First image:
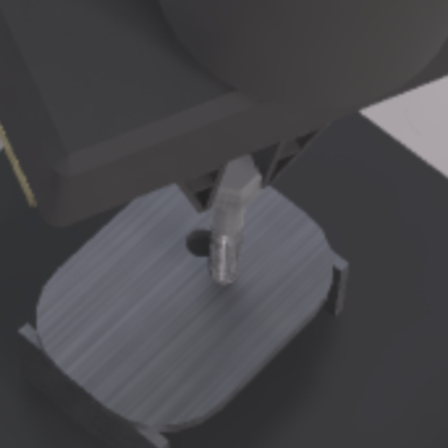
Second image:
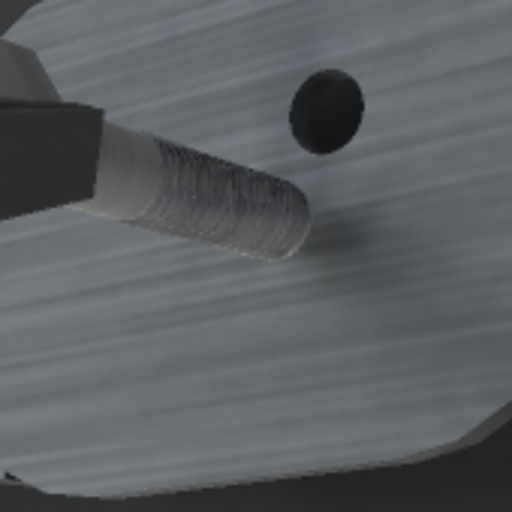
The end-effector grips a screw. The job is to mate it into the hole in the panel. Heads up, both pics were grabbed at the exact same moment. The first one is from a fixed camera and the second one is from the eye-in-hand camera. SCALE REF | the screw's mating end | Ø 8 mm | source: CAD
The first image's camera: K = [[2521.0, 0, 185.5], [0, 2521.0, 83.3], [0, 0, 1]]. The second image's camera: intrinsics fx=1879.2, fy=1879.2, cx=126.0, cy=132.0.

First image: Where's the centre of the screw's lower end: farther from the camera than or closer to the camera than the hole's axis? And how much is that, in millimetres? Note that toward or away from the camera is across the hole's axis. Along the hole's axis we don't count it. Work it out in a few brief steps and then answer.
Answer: The first image: leading end at (223, 270), hole at (202, 243)
The second image: leading end at (277, 221), hole at (326, 111)
Let g be the gap along the axis, d the offset away from the first image's camera, and s the offset to the right in the first image
s ≈ 5.8 mm
In the first image it looks -6.6 mm out along the axis: 0.51 g + 0.86 d - 0.01 s = -6.6
In the second image it looks 0.4 mm out along the axis: 0.57 g - 0.28 d - 0.77 s = 0.4
Solving: g = 3.7 mm, d = -9.8 mm
Answer: Closer, 9.8 mm

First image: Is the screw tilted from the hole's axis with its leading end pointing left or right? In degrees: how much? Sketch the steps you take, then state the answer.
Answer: Leading end at (223, 270)
30 mm back along its center line: (228, 207)
If it were straight, that would be at (227, 207)
The difference has a component of 0.7 px right
At about 4.18 px/mm, that's 0.7 / 4.18 = 0.2 mm
Its rear end leans asin(0.2 / 30) = 0° that way
Answer: 0°
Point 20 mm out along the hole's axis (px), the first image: (204, 201)
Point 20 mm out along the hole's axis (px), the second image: (203, 62)
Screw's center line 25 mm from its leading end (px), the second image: (112, 171)
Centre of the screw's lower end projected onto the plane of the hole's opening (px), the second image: (298, 227)
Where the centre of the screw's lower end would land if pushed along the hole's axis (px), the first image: (223, 278)
